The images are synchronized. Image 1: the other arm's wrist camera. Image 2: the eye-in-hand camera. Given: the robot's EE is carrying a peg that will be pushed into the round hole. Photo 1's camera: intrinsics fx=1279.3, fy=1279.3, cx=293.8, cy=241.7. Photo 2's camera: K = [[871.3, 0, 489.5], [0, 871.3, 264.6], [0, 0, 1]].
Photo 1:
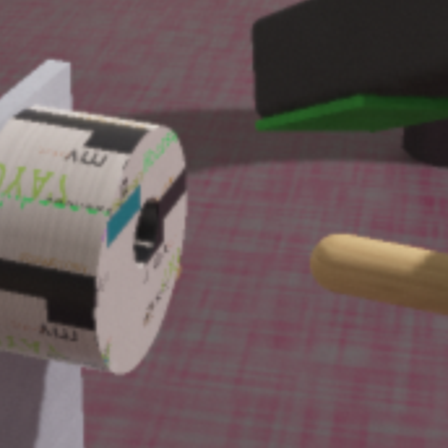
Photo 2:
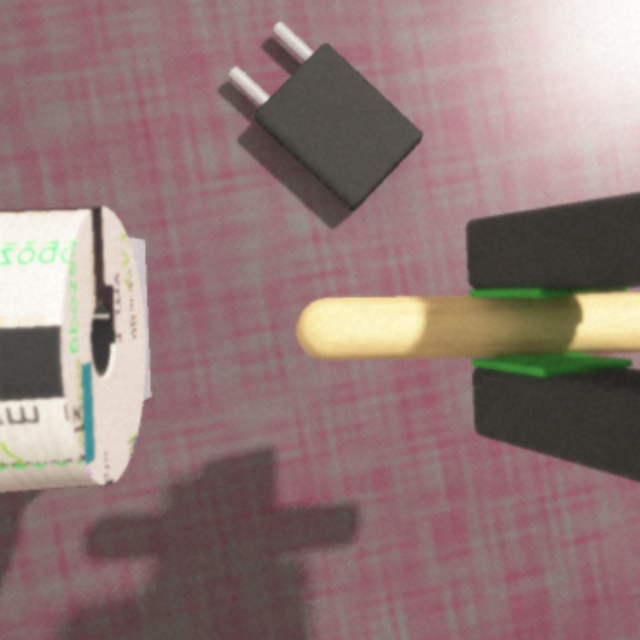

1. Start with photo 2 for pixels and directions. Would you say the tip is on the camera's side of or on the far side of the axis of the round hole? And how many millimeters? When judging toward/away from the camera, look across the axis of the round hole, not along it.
0.9 mm to the camera's side

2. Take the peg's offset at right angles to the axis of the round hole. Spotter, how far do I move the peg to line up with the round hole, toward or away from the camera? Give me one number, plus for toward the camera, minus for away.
-0.9 mm

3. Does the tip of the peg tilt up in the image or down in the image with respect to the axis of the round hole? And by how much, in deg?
2° up

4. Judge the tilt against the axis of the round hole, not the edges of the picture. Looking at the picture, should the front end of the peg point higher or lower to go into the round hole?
lower

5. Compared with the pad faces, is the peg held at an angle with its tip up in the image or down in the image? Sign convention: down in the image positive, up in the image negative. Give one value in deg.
-2

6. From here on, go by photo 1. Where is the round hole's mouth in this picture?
(146, 231)

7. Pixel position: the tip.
(311, 257)

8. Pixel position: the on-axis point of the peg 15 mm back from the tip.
(394, 274)

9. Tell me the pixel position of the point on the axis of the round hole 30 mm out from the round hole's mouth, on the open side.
(306, 261)

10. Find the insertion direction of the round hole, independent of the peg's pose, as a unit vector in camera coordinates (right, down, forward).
[-0.96, -0.17, 0.20]

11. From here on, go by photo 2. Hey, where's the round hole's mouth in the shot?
(103, 339)

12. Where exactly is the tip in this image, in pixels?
(297, 330)

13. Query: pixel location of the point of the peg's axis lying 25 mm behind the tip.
(447, 326)

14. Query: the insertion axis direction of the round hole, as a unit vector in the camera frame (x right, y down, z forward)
[-0.99, 0.04, -0.14]

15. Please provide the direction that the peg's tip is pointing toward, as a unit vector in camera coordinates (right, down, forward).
[-0.99, 0.01, -0.14]

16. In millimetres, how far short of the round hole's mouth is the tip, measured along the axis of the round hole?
30.9 mm

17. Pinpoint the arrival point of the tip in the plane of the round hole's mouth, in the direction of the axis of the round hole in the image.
(101, 340)

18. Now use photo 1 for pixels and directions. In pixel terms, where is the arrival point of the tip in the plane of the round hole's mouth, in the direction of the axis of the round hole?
(146, 227)

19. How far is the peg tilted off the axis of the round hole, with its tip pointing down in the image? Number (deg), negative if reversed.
-1
